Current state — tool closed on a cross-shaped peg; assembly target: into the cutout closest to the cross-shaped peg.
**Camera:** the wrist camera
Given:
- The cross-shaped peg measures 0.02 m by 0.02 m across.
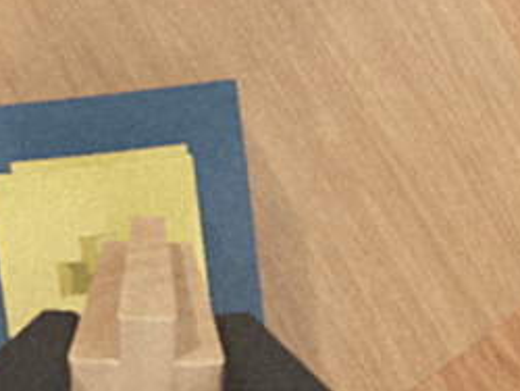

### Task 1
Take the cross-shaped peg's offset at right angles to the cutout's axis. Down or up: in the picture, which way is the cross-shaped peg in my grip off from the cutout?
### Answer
up
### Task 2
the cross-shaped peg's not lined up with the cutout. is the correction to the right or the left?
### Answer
to the left
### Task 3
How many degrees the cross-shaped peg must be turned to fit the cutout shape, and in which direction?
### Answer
8° counterclockwise
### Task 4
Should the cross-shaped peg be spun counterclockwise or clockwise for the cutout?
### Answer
Counterclockwise
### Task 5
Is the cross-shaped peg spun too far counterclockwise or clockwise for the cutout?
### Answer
Clockwise
